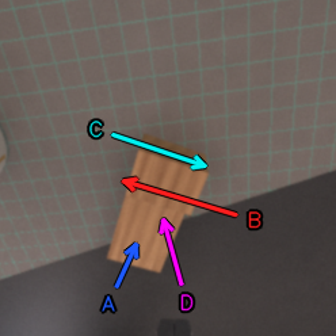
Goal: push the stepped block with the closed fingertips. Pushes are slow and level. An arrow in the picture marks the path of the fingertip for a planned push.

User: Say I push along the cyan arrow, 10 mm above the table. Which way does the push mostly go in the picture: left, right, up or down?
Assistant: right

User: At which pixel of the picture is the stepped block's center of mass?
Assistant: (157, 199)

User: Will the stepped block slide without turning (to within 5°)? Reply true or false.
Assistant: false
